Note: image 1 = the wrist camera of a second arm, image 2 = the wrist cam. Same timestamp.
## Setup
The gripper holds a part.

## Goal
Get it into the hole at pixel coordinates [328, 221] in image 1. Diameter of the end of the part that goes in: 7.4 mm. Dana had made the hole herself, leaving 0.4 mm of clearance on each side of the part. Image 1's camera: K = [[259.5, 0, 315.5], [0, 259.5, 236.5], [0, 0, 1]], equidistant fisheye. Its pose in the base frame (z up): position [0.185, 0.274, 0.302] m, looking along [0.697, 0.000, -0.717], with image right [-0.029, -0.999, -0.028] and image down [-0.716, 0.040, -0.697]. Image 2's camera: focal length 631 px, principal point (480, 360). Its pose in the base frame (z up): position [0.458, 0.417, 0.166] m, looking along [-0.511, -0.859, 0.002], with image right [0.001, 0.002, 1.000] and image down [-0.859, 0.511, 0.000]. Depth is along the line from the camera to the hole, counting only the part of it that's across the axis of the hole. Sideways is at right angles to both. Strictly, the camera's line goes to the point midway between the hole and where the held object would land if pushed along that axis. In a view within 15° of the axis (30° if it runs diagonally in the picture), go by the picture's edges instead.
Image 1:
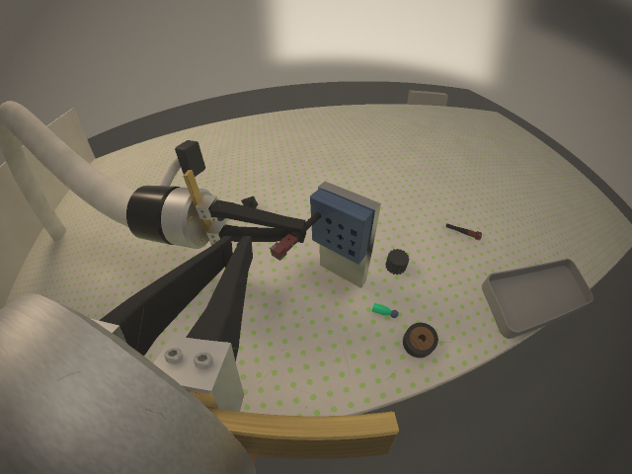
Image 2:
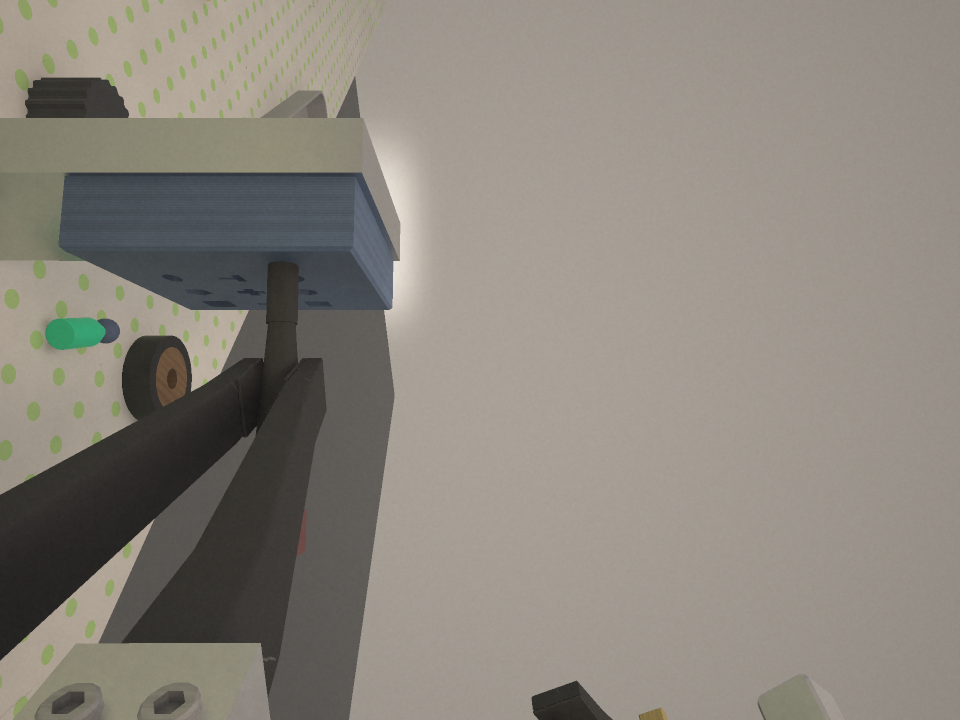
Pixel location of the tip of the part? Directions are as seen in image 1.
(318, 214)
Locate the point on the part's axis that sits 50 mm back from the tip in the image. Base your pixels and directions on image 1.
(288, 242)
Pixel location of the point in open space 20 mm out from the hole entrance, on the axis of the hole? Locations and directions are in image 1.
(317, 231)
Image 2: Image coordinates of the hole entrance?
(289, 278)
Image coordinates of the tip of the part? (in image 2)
(283, 265)
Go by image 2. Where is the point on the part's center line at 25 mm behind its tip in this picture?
(280, 365)
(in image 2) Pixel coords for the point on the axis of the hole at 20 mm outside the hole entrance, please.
(286, 351)
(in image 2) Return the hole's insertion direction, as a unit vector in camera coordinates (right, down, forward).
[0.00, -0.99, 0.13]
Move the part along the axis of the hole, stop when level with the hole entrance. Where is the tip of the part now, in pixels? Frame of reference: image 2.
(283, 264)
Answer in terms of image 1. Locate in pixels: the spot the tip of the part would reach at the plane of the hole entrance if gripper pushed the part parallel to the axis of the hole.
(318, 214)
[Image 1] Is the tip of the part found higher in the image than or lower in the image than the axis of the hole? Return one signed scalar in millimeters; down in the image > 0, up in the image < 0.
-12.3
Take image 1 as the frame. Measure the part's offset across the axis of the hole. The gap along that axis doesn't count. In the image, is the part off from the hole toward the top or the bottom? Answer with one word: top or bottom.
top
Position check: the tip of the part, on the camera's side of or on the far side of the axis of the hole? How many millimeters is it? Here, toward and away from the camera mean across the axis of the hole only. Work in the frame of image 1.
Far side, 5.1 mm
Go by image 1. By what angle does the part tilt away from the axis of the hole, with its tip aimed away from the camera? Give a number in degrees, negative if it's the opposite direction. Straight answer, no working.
1
